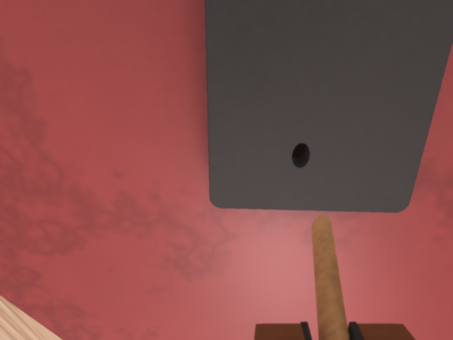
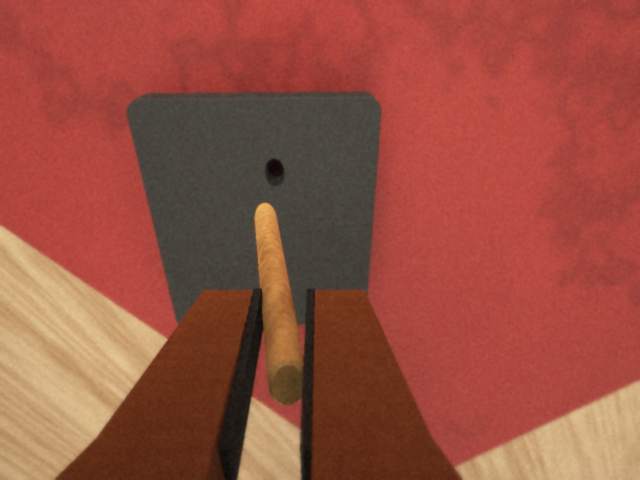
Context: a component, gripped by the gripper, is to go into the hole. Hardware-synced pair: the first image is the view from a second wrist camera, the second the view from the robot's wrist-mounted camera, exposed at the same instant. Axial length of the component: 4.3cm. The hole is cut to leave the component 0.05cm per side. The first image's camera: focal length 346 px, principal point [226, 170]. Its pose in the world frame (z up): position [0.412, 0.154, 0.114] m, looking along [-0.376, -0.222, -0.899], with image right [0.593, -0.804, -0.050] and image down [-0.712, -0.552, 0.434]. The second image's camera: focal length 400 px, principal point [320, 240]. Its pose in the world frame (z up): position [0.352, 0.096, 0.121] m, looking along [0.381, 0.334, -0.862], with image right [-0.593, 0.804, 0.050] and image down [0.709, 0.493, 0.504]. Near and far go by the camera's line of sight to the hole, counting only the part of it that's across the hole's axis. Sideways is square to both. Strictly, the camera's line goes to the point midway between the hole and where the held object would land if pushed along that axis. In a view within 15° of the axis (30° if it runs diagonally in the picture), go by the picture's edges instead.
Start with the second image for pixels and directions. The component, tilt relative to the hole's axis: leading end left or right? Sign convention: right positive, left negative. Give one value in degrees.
-7

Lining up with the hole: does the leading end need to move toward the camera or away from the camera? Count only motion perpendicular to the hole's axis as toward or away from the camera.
away

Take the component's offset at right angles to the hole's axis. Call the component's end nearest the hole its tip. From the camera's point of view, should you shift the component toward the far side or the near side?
The far side

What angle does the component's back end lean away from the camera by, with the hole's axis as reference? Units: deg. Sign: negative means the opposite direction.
-3

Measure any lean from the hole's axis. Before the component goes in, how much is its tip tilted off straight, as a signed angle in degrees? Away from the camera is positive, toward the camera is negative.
+3°

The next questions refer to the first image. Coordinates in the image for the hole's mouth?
[300, 155]

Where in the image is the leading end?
[321, 227]

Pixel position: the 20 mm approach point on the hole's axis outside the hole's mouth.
[312, 186]

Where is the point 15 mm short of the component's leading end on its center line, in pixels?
[326, 274]

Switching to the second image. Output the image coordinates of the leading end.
[265, 218]

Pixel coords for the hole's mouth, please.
[274, 173]

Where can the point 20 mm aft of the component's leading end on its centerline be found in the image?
[272, 272]

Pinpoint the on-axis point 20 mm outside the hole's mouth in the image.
[270, 203]

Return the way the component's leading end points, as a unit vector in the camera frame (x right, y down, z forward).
[-0.18, -0.48, 0.86]

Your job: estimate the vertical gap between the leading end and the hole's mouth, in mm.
33.6 mm

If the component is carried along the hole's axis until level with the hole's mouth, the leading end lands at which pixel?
[273, 162]

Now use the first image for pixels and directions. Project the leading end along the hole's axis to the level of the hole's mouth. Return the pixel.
[300, 164]
